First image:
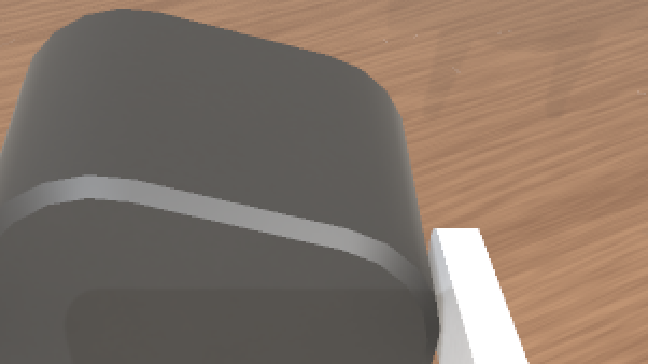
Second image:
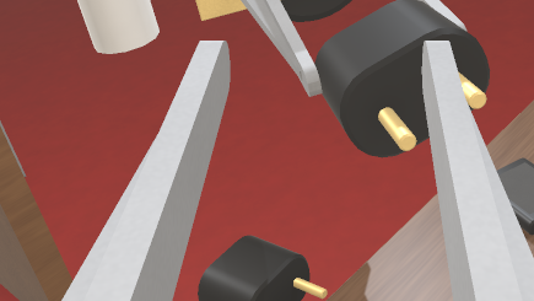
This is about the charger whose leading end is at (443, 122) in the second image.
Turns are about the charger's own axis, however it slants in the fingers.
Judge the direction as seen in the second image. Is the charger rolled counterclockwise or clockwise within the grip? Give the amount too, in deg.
15° counterclockwise
